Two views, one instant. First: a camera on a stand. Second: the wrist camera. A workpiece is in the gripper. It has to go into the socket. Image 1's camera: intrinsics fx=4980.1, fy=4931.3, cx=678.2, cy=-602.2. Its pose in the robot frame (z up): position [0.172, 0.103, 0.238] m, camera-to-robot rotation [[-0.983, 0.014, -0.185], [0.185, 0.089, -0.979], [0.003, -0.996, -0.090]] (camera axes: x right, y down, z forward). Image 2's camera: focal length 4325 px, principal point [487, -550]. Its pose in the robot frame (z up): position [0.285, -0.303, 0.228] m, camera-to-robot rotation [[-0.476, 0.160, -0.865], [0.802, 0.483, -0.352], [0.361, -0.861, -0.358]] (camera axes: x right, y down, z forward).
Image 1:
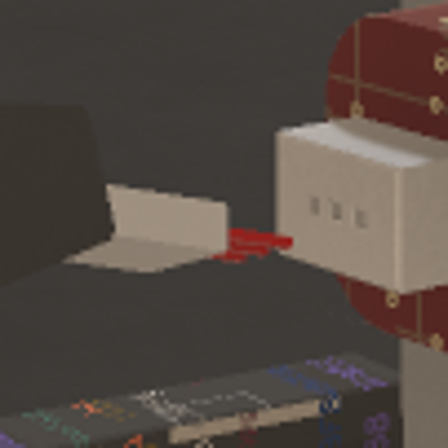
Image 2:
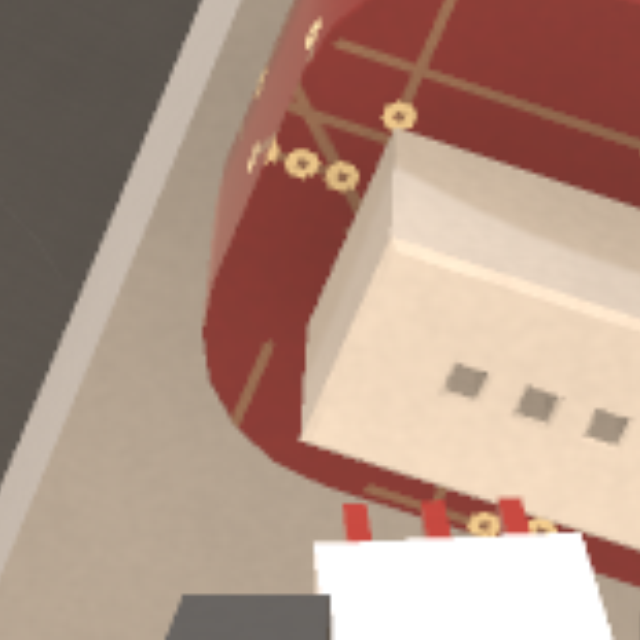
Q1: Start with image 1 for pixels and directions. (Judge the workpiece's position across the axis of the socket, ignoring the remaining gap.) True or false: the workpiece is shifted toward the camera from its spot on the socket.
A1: False

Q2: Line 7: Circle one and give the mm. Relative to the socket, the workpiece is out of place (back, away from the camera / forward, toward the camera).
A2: Back, away from the camera, 4.7 mm

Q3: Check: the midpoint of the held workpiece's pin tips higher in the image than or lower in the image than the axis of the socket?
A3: lower

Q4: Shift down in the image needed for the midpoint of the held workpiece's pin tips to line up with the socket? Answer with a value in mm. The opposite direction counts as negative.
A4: -2.1

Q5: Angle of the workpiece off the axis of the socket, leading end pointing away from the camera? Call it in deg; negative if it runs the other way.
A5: +4

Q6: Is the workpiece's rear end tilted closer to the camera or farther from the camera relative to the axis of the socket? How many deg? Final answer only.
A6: closer, 4°

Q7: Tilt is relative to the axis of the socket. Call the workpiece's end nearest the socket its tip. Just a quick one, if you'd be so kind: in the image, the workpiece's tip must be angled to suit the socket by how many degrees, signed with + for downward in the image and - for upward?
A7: -16°

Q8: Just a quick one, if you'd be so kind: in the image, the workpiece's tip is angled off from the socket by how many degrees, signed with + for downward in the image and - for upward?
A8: +16°

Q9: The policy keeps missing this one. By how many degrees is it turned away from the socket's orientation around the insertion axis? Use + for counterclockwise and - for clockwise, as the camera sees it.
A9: 21°

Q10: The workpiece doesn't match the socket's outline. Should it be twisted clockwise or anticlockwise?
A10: clockwise
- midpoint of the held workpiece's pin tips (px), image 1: [265, 250]
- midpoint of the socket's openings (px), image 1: [335, 212]
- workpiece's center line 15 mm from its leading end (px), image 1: [136, 230]
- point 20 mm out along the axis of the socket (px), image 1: [160, 248]
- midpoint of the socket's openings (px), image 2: [537, 407]
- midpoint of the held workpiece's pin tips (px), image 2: [432, 512]
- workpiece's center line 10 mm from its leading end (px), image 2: [449, 596]
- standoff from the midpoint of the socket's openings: 5.3 mm
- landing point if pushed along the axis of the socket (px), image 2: [433, 441]
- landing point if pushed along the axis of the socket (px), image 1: [311, 240]
